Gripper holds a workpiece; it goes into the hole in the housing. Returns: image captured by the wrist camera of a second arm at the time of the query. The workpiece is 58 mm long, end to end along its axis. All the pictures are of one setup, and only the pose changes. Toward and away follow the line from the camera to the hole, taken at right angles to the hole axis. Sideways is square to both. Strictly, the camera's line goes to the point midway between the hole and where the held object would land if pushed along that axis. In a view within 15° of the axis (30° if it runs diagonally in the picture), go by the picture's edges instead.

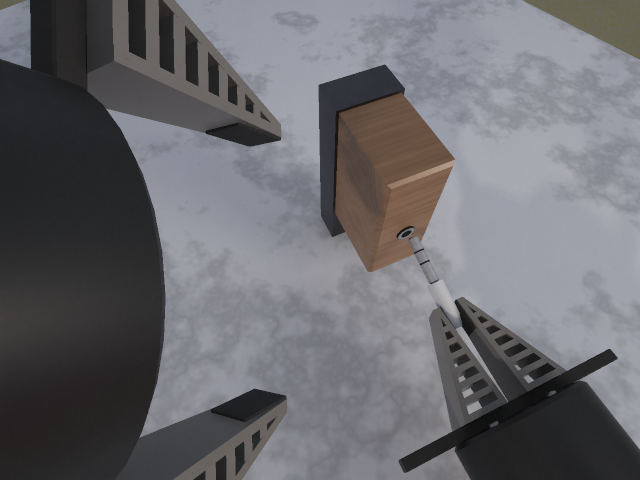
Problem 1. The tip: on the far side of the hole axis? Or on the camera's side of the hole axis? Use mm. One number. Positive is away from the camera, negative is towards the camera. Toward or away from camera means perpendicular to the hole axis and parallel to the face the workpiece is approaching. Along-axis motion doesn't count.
0.9
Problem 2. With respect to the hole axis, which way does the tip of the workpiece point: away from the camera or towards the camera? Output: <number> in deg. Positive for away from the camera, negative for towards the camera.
-13.4
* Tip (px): [412, 237]
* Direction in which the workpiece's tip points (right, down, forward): [-0.39, -0.89, 0.22]

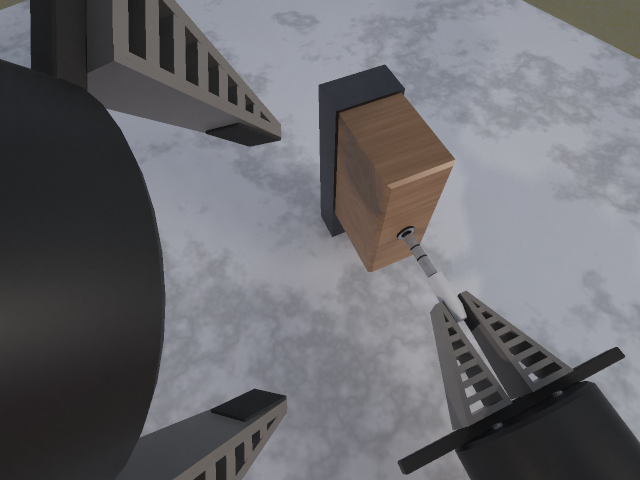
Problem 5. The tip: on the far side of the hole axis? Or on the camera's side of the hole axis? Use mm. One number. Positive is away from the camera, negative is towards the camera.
0.0
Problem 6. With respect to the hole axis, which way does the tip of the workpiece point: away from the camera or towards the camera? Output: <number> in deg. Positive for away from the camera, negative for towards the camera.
0.0
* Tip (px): [407, 235]
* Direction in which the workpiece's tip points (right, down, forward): [-0.40, -0.79, 0.46]

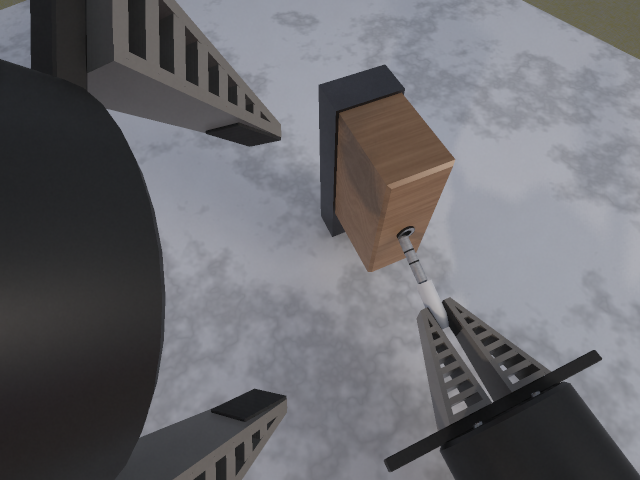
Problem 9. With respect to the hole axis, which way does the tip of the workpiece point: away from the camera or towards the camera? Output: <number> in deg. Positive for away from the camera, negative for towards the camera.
-14.0
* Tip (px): [402, 236]
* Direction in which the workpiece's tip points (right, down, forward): [-0.37, -0.91, 0.21]
